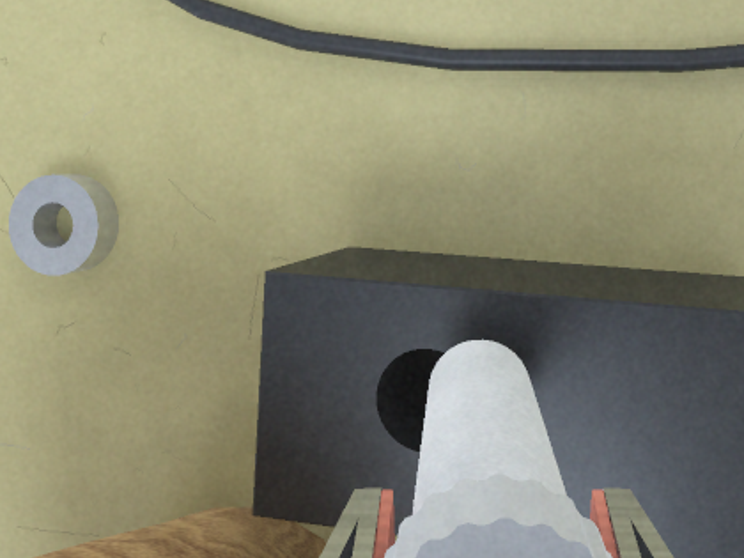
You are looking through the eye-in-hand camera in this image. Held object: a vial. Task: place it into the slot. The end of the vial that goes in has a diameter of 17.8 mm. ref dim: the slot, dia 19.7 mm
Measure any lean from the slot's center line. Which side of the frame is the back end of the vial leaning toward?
Right
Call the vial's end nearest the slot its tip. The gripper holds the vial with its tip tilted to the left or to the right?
The tip is tilted to the left.
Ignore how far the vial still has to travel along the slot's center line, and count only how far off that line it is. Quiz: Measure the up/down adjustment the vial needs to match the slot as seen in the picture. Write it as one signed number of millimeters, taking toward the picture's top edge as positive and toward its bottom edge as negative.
-5 mm
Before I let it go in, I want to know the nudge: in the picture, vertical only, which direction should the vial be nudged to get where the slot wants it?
Down
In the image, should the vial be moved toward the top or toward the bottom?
Bottom
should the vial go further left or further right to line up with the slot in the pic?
further left
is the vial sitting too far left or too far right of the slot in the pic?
too far right
